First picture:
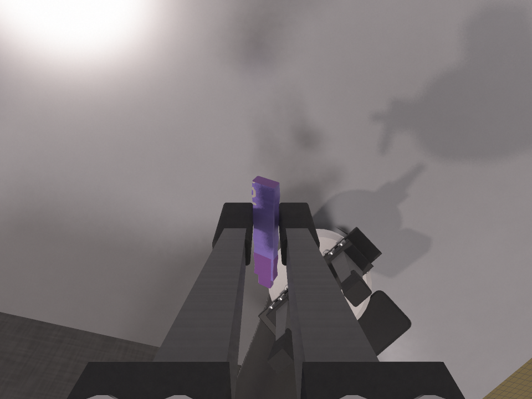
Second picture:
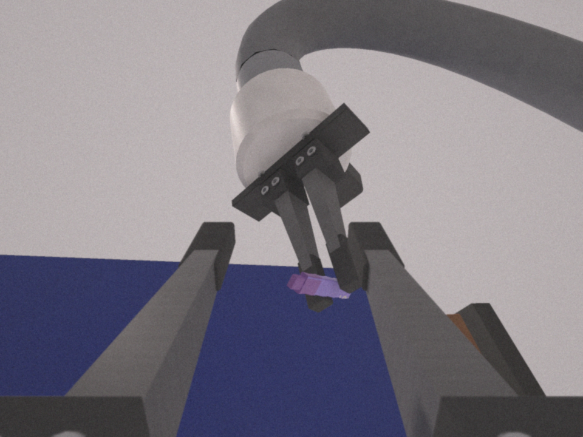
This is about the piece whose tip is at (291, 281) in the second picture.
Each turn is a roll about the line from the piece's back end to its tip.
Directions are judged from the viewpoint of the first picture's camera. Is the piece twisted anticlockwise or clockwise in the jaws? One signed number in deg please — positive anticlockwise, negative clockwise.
-30
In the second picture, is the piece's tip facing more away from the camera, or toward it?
toward
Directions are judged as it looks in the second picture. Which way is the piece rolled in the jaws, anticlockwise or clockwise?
anticlockwise
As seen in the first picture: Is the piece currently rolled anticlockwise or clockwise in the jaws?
clockwise
